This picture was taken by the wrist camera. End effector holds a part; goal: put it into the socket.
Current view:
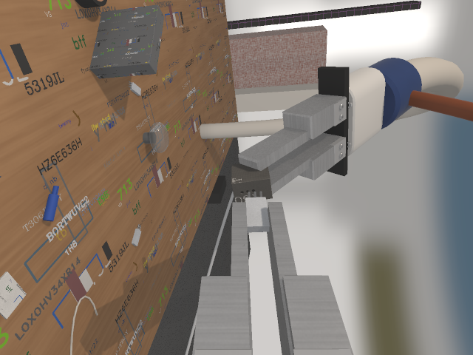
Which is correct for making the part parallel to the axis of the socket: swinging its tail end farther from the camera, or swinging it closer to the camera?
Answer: closer

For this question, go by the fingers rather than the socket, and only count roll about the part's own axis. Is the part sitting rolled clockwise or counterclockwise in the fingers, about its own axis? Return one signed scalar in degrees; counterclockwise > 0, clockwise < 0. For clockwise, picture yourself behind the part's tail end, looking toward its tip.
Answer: +2

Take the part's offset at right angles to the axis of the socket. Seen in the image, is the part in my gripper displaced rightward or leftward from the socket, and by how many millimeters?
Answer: Rightward, 4 mm

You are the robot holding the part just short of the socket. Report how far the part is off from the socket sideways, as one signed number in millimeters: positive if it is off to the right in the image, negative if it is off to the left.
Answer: +4 mm

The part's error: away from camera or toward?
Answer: Toward the camera.
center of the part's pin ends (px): (254, 192)
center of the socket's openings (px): (247, 191)
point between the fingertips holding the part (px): (256, 214)
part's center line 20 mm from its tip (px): (256, 213)
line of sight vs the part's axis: 35 degrees
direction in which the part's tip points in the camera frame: [0.00, -0.53, 0.85]
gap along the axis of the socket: 4 mm
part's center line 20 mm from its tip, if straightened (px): (256, 212)
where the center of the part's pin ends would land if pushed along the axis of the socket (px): (254, 188)
